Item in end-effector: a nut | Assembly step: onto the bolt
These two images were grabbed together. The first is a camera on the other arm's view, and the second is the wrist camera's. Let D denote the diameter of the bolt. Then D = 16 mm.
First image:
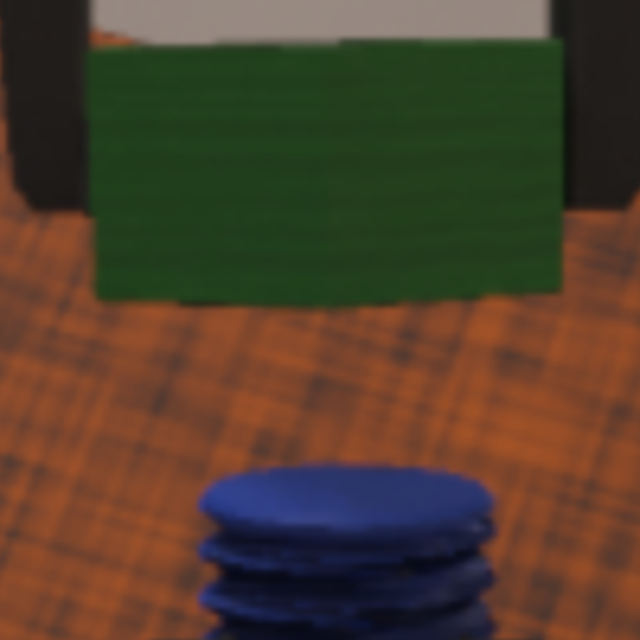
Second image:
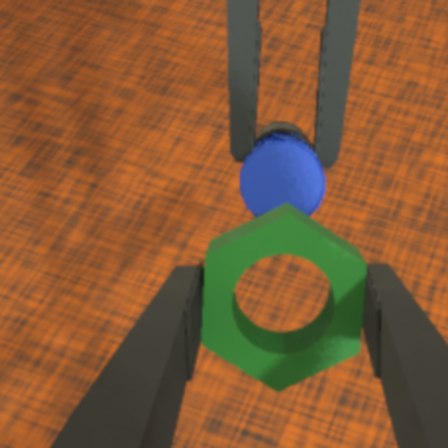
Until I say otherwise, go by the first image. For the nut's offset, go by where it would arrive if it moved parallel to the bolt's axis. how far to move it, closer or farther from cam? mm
closer, 17 mm
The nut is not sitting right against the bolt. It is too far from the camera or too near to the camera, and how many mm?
Too far from the camera, by 17 mm.
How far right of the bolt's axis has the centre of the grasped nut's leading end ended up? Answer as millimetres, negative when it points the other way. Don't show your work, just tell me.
-1
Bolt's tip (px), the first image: [347, 489]
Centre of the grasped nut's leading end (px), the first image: [329, 286]
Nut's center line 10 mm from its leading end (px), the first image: [326, 108]
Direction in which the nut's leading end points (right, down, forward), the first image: [0.02, 0.98, 0.18]
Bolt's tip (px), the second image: [282, 183]
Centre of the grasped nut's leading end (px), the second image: [281, 285]
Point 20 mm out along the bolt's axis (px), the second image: [282, 193]
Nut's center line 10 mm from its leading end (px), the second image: [283, 299]
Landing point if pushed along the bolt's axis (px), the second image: [281, 277]
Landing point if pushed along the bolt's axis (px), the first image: [330, 432]
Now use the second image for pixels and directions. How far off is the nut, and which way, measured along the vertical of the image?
17 mm toward the bottom
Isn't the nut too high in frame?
No
